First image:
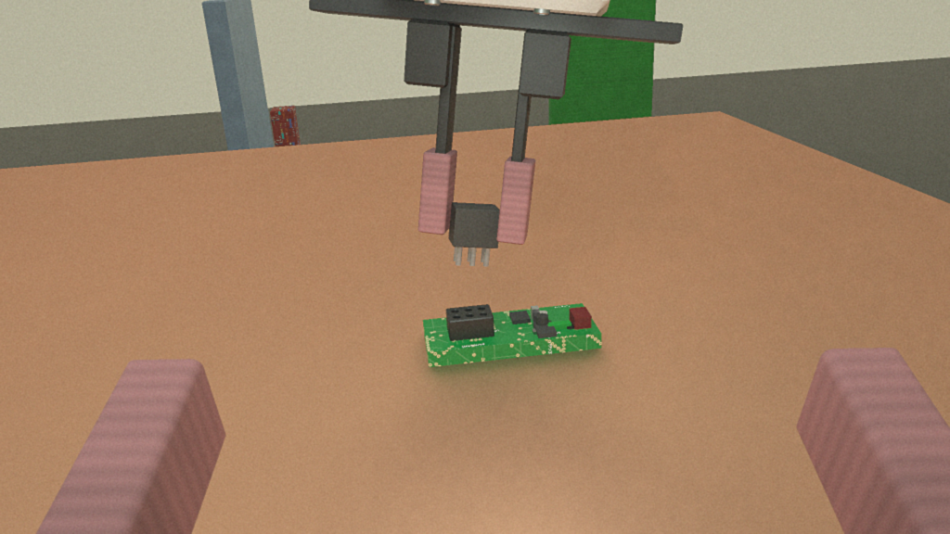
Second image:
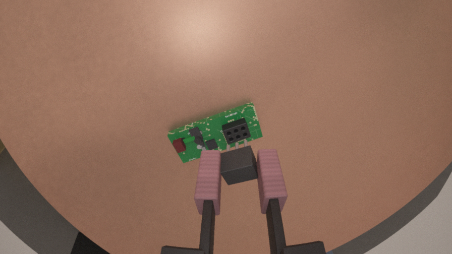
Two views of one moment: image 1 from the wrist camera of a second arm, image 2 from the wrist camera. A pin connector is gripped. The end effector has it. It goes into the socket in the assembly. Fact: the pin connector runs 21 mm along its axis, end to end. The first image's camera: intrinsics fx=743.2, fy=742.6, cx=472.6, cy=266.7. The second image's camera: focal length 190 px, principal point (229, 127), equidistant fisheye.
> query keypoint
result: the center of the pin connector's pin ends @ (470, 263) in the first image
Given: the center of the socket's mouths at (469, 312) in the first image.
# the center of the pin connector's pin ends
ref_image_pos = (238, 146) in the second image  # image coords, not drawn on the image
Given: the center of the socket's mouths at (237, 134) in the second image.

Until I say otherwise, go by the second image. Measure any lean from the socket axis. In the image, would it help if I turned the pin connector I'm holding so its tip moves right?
No
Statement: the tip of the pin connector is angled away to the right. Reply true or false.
true
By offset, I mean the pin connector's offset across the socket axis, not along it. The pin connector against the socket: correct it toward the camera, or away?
away
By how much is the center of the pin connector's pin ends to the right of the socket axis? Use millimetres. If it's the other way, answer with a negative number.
-1
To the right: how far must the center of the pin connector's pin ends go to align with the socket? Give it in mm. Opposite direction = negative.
1
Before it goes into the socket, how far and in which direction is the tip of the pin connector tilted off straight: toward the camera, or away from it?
6° toward the camera
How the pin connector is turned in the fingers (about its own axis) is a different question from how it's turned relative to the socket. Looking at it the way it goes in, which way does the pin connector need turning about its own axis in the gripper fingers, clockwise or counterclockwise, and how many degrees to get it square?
19° clockwise
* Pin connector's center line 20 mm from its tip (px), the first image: (475, 209)
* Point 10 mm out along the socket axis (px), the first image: (467, 288)
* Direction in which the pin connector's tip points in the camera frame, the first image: [-0.09, 0.96, 0.28]
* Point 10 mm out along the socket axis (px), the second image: (239, 142)
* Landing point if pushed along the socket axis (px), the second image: (233, 127)
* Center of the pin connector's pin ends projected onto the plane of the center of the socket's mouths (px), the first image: (474, 318)
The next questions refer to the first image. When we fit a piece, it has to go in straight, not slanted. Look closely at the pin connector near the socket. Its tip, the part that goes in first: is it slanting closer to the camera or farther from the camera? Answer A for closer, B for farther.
A
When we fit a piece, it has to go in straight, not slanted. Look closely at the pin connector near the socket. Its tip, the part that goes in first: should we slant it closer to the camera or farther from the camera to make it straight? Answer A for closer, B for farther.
B
